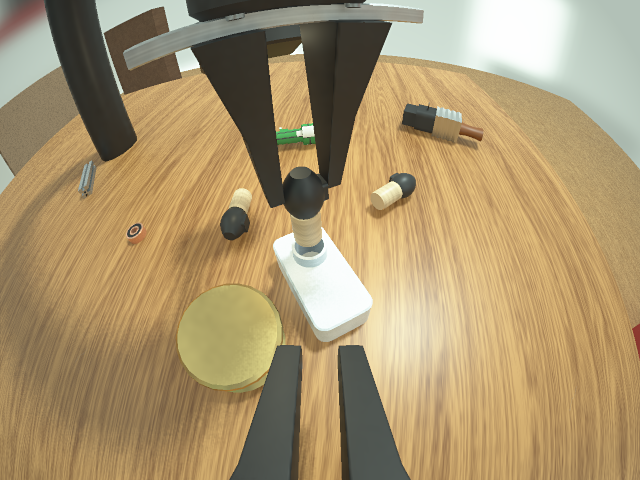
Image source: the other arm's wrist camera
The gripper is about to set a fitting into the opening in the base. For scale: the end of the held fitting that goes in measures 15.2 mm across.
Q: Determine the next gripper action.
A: It's lined up and straight, so guide it straight in.
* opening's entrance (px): [309, 245]
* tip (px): [308, 236]
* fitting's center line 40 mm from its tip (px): [301, 178]
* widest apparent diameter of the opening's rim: 30 px
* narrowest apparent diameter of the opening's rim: 23 px
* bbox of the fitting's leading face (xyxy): [294, 226, 321, 247]
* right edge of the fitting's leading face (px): [321, 234]
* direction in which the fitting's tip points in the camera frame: [0.05, 0.62, 0.78]
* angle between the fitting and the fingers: 0°
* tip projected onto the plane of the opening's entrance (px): [309, 245]
